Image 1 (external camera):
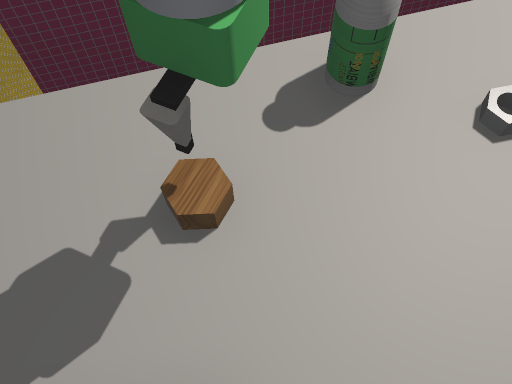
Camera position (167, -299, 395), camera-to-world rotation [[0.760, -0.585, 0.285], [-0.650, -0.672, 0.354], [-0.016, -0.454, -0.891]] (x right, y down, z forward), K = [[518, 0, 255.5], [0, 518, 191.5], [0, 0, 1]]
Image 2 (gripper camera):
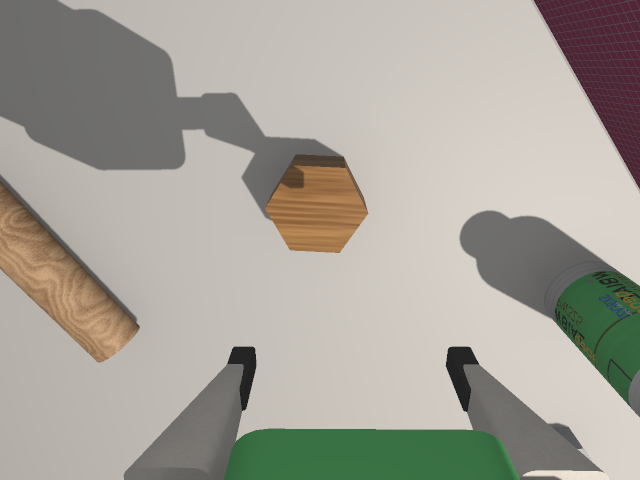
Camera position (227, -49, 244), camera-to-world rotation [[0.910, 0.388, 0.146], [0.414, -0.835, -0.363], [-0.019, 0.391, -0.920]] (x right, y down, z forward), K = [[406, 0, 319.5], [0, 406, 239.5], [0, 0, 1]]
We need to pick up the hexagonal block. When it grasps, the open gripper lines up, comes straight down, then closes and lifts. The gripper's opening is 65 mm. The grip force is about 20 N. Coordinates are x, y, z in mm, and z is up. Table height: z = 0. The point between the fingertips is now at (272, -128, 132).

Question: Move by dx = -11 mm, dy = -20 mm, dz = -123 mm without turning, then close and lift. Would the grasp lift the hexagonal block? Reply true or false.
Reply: false

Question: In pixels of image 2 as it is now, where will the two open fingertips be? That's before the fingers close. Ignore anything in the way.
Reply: (260, 247) and (363, 246)

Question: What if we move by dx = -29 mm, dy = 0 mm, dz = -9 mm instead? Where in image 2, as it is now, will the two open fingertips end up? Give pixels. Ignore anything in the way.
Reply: (184, 311) and (368, 310)

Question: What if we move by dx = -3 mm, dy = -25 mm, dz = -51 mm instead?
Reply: (249, 323) and (385, 323)

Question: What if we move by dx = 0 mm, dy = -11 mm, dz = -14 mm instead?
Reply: (251, 354) and (421, 354)

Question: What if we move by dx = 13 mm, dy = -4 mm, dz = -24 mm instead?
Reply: (292, 335) and (453, 335)

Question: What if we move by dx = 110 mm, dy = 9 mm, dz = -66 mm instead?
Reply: (478, 334) and (604, 334)

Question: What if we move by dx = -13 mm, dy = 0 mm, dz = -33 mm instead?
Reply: (241, 293) and (398, 292)

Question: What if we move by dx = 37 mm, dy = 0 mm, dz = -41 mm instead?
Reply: (347, 324) and (493, 324)

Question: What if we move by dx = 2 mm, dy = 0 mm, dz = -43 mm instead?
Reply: (275, 294) and (423, 294)
